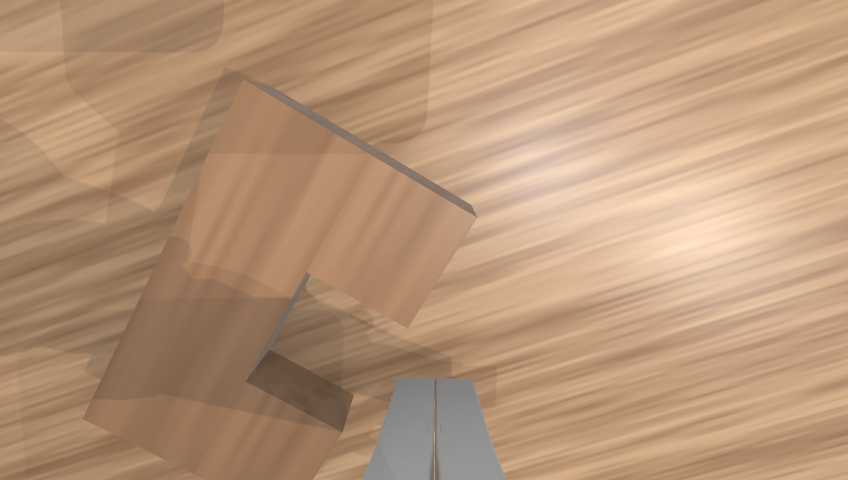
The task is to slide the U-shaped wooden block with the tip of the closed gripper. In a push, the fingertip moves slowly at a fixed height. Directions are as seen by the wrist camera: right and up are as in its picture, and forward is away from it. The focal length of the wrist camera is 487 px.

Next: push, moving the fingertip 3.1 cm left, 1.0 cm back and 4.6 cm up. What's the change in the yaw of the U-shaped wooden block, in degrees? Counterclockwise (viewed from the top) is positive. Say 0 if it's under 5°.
32

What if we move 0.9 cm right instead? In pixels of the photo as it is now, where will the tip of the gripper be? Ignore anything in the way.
(471, 402)
